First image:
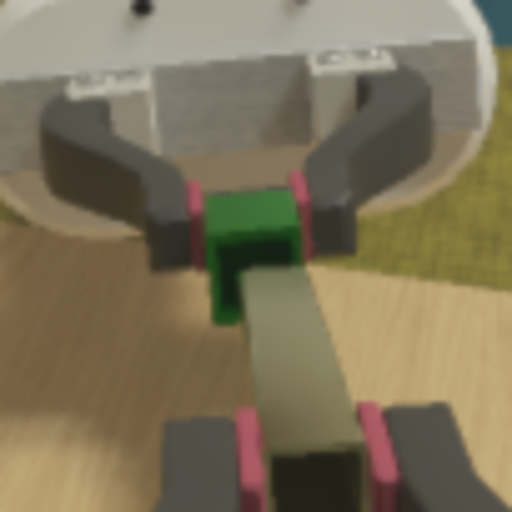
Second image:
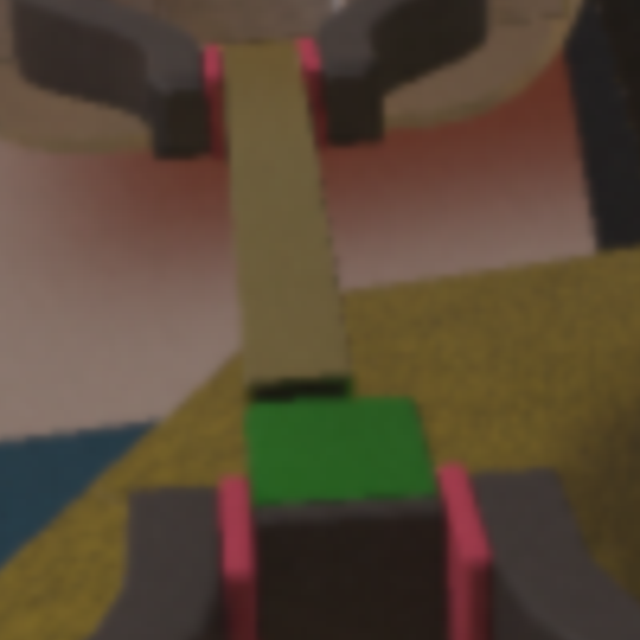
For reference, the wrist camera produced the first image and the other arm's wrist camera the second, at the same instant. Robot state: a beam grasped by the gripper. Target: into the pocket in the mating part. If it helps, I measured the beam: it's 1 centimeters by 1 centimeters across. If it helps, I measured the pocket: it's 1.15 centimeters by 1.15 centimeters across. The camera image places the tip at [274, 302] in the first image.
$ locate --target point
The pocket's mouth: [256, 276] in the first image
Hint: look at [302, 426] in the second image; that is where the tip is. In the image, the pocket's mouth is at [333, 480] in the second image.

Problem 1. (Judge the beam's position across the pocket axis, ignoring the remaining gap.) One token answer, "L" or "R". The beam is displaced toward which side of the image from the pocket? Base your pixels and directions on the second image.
L

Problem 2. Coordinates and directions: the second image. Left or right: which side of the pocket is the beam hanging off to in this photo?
left

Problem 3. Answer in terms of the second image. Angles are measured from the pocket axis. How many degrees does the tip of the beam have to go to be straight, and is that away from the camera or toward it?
7°, toward the camera

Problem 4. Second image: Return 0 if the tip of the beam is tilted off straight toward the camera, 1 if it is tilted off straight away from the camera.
1
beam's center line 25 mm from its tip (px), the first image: [283, 340]
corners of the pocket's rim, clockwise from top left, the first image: [215, 244], [291, 237], [297, 309], [222, 315]
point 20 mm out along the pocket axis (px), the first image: [263, 320]
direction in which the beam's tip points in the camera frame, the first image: [0.04, -0.16, 0.99]
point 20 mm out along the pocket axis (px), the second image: [320, 397]
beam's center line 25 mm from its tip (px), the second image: [288, 306]
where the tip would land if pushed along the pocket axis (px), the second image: [309, 481]
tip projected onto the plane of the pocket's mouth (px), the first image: [270, 275]

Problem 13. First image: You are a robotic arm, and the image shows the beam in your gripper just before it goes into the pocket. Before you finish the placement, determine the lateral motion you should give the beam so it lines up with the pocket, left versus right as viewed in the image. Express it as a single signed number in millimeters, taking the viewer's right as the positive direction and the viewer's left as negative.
-2.0 mm
